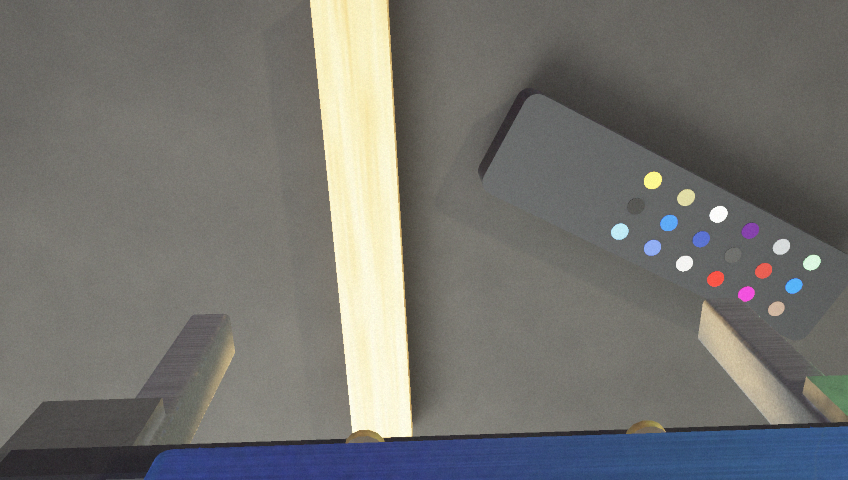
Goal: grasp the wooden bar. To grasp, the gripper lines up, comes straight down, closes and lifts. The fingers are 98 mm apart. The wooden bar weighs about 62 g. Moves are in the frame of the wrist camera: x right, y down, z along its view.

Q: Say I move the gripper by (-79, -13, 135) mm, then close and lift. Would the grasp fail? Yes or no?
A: Yes

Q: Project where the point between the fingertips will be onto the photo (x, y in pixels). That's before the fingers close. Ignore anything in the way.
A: (258, 252)

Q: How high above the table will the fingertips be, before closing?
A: 8 mm

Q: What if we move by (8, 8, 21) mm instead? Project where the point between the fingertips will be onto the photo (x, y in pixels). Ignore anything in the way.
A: (492, 348)

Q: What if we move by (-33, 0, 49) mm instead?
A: (341, 302)
